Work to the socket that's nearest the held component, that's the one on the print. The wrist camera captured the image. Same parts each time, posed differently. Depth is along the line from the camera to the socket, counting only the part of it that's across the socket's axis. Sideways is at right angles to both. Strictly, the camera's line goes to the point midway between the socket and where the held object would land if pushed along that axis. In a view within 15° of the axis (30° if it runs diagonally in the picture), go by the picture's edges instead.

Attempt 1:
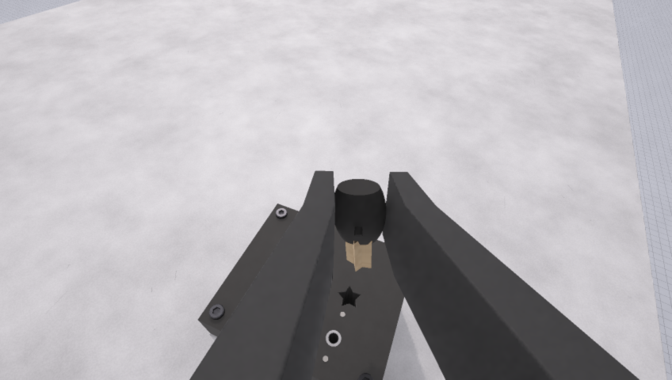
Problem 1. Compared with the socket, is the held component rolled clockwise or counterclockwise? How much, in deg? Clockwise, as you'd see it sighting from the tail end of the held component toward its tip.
17° counterclockwise

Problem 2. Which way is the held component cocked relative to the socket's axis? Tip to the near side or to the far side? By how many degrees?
1° to the near side

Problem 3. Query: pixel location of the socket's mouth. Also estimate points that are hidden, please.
(349, 297)

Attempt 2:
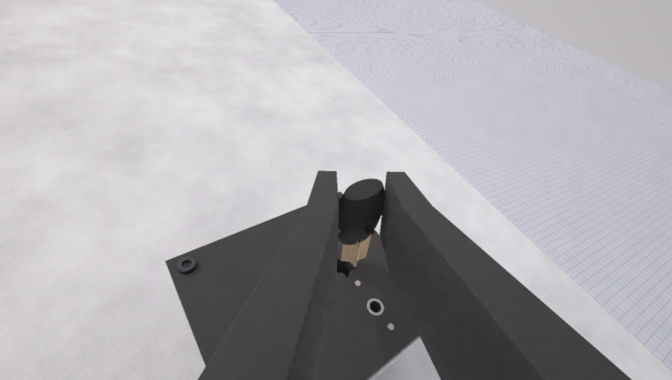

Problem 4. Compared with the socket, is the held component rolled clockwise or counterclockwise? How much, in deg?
7° clockwise

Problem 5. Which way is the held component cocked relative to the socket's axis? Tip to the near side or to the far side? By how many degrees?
9° to the far side

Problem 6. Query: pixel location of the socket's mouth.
(344, 266)

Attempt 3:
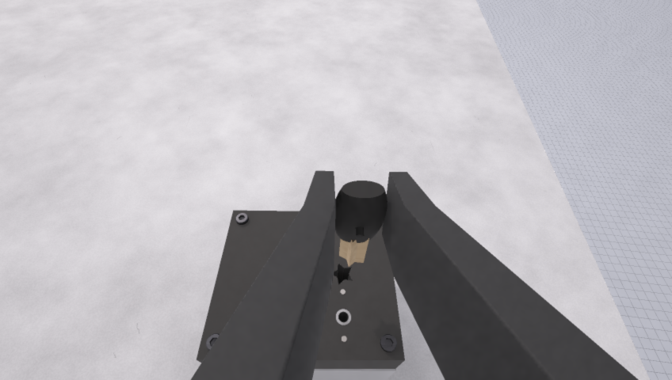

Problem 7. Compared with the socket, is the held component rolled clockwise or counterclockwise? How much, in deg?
0°

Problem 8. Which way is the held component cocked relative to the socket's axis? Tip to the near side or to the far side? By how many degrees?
0°

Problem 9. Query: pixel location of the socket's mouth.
(342, 273)

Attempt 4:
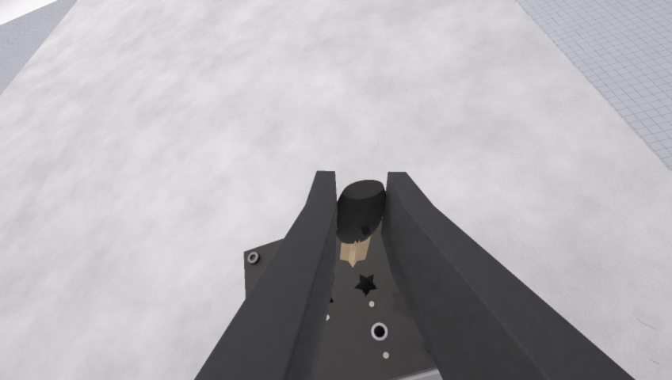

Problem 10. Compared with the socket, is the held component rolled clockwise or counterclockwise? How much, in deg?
7° counterclockwise

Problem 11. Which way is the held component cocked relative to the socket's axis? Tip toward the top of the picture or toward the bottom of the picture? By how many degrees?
6° down

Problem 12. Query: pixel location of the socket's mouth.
(366, 284)

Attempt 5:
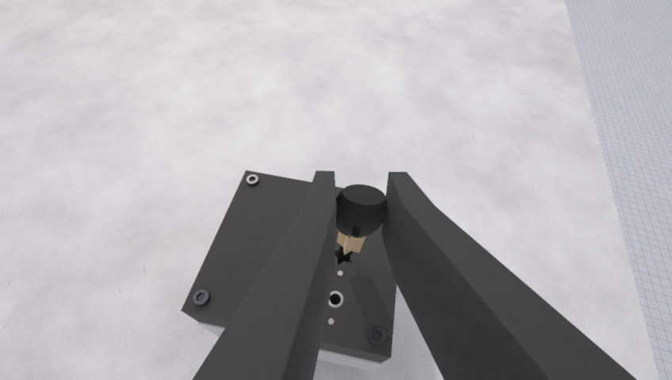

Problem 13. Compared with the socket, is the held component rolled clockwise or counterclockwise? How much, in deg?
3° counterclockwise

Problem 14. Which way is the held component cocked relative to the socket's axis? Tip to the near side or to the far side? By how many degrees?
5° to the far side

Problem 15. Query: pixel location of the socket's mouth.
(343, 254)

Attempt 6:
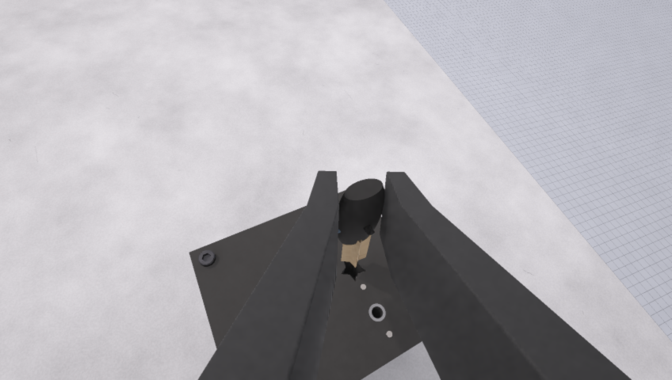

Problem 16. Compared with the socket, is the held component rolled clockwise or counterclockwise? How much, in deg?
0°

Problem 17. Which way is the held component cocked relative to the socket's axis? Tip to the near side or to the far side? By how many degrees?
5° to the near side

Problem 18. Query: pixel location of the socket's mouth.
(352, 268)

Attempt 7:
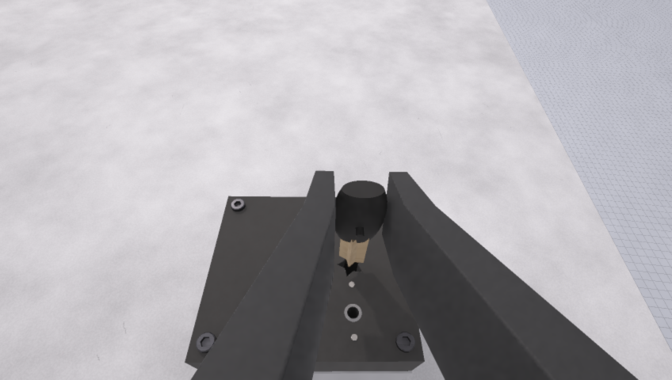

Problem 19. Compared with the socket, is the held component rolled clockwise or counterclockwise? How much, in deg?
0°

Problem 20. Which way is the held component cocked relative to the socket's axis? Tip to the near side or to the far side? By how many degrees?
0°

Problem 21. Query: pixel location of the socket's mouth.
(350, 264)

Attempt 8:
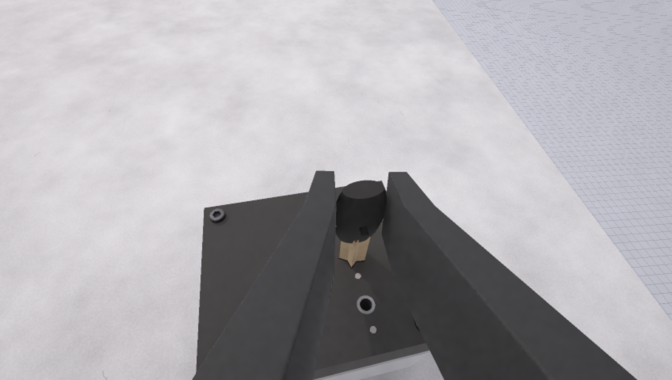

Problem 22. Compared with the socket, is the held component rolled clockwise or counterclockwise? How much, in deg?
0°

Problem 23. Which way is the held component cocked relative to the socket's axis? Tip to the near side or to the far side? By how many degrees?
0°

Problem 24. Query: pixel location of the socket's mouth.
(352, 255)
